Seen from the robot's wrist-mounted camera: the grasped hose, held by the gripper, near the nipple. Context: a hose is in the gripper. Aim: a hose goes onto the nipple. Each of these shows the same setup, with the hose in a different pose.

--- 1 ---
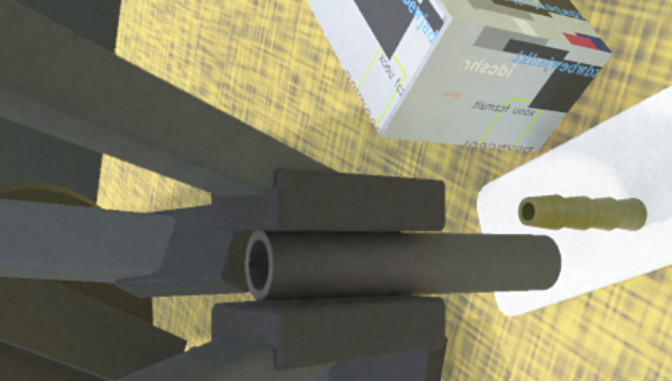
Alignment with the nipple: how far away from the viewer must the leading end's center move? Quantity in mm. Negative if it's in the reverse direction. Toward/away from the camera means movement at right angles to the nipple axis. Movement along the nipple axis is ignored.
+4
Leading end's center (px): [543, 262]
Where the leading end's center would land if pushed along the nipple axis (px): [545, 262]
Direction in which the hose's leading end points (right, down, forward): [0.83, 0.01, 0.56]

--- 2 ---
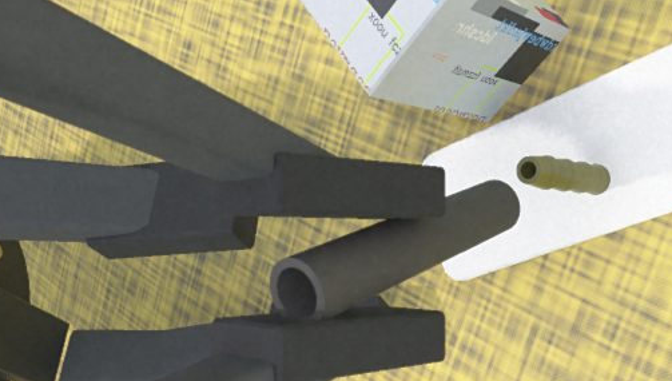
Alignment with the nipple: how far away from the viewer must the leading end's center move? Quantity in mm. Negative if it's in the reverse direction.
-1
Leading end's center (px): [497, 205]
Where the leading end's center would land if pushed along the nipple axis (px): [518, 206]
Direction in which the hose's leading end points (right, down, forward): [0.57, -0.25, 0.78]

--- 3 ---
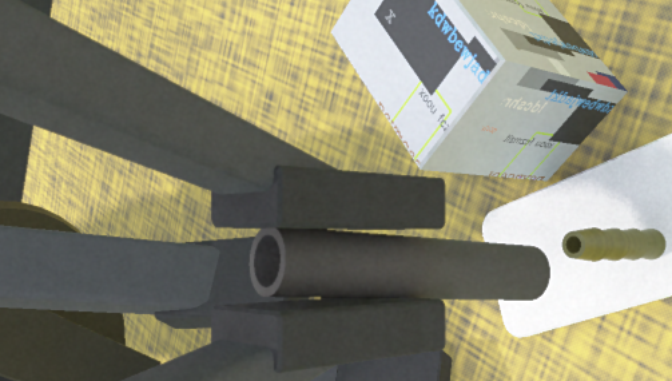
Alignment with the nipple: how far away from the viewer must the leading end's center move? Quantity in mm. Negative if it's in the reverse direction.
0
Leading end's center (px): [530, 273]
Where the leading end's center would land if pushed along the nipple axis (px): [573, 271]
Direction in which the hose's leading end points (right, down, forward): [0.76, 0.06, 0.65]

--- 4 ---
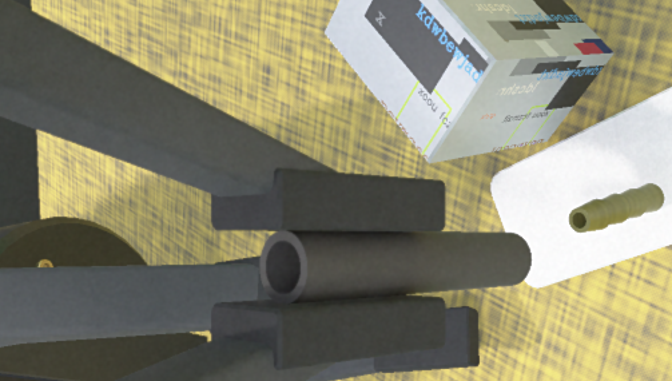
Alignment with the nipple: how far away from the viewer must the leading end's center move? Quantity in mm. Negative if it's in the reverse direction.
+2
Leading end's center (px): [510, 258]
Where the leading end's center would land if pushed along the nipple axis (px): [590, 231]
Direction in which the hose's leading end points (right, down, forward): [0.65, 0.00, 0.76]

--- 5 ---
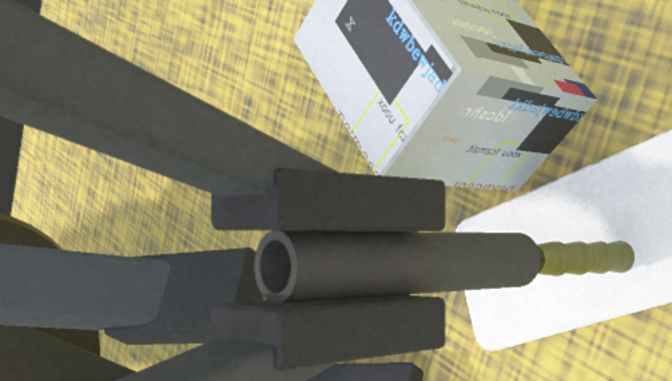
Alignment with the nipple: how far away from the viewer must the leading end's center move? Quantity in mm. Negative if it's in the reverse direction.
0
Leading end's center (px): [519, 259]
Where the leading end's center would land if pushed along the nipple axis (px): [533, 259]
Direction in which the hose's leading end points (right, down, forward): [0.70, 0.00, 0.72]

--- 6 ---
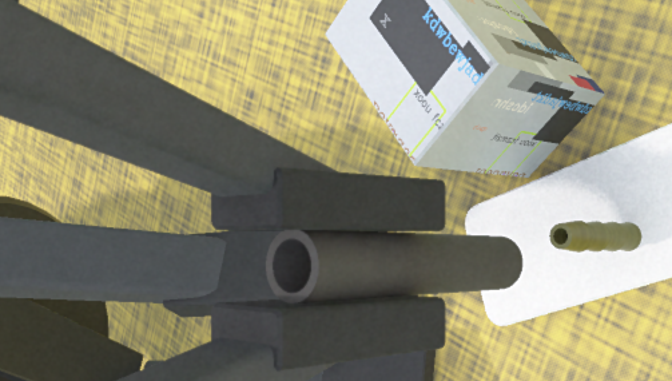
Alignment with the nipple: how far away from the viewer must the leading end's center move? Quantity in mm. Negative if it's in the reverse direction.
0
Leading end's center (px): [500, 262]
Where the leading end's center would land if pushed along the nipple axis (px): [562, 260]
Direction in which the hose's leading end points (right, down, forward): [0.59, 0.01, 0.81]
